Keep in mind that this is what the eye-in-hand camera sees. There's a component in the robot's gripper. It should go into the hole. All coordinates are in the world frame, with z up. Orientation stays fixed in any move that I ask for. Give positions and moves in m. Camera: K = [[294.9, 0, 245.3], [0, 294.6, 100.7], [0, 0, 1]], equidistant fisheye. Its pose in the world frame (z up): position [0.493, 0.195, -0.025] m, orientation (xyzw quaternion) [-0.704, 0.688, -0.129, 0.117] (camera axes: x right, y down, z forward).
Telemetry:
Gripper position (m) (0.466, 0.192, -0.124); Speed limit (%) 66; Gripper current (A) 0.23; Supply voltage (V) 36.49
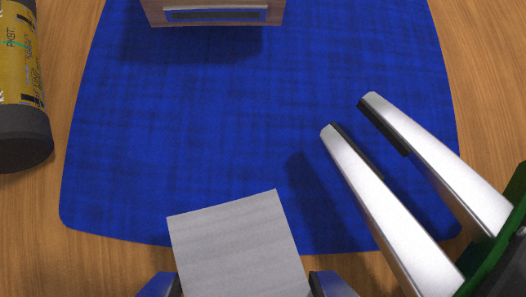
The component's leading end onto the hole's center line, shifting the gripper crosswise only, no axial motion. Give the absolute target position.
(0.466, 0.196, -0.124)

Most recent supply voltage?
36.49 V

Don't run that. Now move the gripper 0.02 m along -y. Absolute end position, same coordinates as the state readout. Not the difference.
(0.466, 0.172, -0.124)
